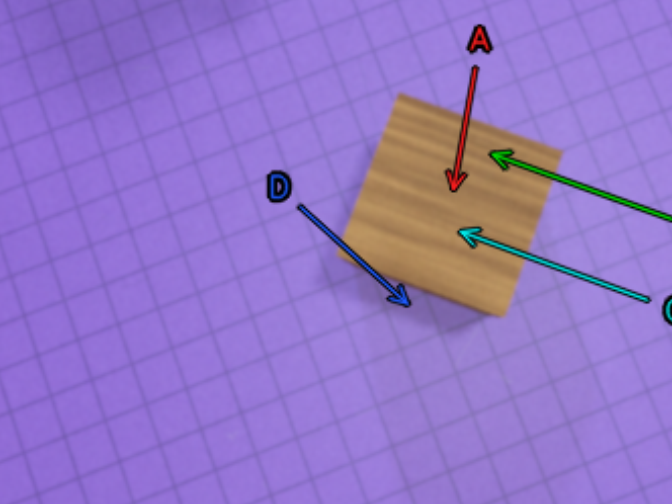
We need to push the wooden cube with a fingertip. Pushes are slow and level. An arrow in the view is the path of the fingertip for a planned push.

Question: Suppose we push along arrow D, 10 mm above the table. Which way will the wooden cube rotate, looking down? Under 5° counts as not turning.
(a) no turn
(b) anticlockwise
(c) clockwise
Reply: b
